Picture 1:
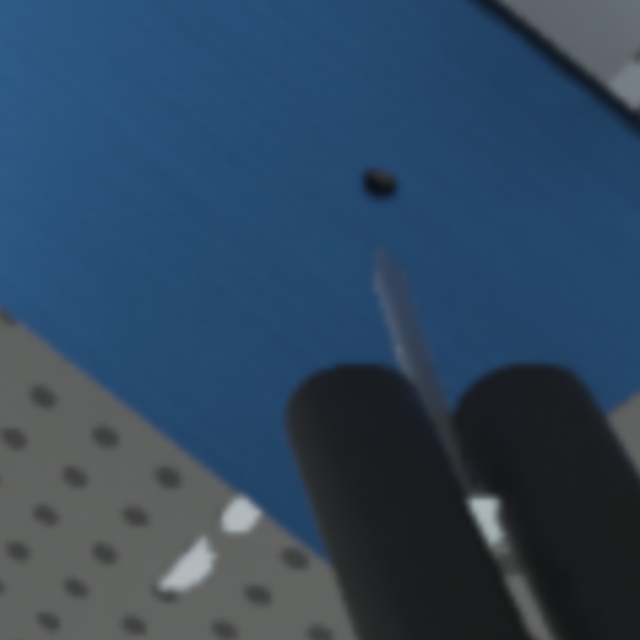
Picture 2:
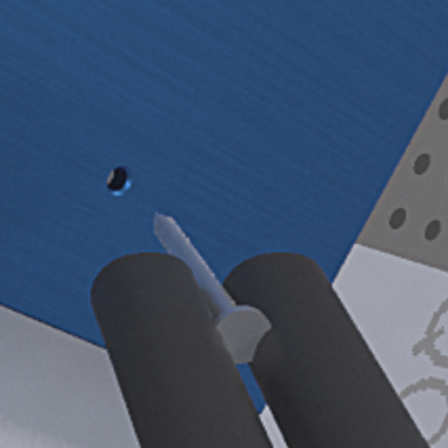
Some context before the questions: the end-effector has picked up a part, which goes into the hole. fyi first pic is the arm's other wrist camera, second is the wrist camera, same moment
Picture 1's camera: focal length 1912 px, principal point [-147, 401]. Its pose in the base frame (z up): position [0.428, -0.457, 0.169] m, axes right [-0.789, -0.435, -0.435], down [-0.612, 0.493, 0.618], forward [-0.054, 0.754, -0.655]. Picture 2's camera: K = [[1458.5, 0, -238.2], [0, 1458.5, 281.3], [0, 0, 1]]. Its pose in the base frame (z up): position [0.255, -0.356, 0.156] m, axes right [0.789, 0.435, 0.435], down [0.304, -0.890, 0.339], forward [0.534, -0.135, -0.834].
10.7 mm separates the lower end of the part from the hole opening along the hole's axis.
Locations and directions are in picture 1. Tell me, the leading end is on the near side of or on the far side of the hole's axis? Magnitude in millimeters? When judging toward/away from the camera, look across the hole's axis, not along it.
near side, 1 mm

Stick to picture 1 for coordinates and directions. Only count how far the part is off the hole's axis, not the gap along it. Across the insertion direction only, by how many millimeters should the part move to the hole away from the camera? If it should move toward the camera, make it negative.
+1 mm

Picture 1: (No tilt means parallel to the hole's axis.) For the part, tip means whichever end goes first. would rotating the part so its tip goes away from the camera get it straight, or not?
no

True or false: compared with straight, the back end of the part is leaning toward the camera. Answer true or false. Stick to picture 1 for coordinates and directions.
true

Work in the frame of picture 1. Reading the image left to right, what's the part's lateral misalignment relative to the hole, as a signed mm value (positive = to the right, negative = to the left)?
+3 mm

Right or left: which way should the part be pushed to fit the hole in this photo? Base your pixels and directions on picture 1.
It should be pushed to the left.

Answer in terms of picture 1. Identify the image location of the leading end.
[380, 249]

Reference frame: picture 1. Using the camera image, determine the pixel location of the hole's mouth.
[378, 186]

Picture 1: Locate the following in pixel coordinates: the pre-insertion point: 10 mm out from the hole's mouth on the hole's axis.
[351, 244]

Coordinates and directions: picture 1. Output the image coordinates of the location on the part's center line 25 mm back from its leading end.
[441, 434]

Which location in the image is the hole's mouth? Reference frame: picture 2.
[119, 180]

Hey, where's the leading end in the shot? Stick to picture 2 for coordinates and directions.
[156, 215]

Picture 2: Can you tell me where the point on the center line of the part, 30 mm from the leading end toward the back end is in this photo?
[226, 314]

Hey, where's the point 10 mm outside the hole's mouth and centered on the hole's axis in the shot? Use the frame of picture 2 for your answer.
[170, 203]

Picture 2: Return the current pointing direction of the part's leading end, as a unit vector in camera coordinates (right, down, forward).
[0.00, -0.39, 0.92]

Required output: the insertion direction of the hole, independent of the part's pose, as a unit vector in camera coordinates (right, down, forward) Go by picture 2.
[-0.43, -0.34, 0.83]

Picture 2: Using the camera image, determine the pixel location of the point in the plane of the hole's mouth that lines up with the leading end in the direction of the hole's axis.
[101, 190]

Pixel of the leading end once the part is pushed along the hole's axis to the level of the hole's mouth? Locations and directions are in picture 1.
[408, 186]
